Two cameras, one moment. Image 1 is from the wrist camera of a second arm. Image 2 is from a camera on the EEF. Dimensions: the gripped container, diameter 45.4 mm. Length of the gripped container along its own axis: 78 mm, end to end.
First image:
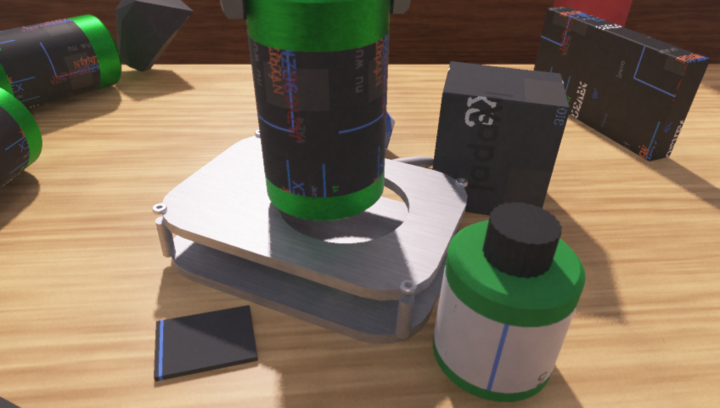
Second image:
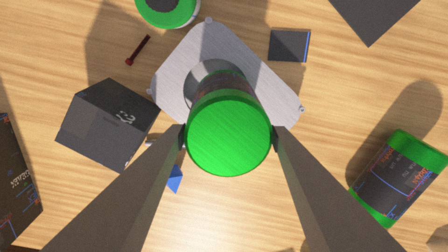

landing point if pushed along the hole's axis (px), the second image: [224, 97]
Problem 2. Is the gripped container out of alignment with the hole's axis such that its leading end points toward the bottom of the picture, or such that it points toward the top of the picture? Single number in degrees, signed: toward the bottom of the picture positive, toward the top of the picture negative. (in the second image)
-0.1
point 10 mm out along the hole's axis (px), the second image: [215, 95]
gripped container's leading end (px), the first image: [325, 189]
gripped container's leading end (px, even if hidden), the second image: [224, 98]
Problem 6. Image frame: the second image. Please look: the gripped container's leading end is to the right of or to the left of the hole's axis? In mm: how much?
right, 6.4 mm
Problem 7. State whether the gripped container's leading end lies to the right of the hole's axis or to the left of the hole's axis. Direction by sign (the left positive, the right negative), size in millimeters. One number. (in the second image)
-6.4
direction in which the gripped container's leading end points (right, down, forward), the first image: [-0.01, 0.82, 0.57]
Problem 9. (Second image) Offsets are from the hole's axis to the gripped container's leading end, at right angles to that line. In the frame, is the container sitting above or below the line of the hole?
Below
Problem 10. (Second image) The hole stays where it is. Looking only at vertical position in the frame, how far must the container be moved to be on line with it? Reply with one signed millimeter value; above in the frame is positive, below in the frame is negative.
+4.2 mm
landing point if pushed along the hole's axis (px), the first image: [325, 198]
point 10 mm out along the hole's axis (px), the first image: [344, 180]
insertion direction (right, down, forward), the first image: [-0.04, 0.83, 0.56]
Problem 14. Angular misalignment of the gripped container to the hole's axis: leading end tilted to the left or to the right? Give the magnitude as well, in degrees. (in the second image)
left, 2.0°
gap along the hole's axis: 4.4 mm
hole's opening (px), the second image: [216, 92]
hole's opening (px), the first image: [344, 202]
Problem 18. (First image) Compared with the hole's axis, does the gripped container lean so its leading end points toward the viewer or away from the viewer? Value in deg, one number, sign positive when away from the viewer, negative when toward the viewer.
0.5
